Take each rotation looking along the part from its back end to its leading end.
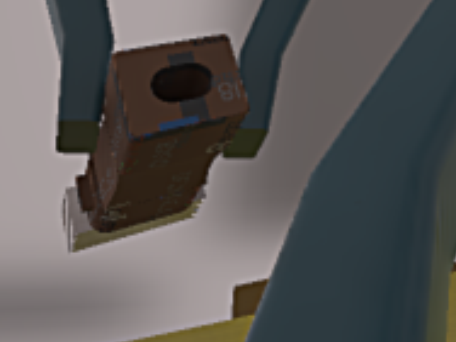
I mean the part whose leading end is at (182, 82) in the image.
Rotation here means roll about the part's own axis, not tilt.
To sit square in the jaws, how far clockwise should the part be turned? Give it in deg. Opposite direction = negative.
-19
